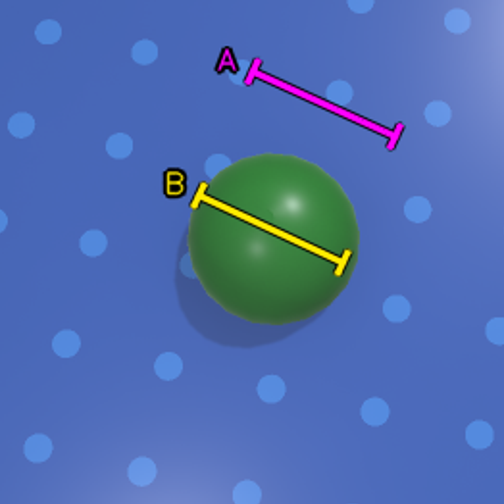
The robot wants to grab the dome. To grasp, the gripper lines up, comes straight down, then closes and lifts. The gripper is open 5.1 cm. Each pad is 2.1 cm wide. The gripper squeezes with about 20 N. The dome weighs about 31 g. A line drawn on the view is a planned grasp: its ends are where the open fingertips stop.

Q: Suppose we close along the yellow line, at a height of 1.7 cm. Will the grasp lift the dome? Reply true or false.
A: false
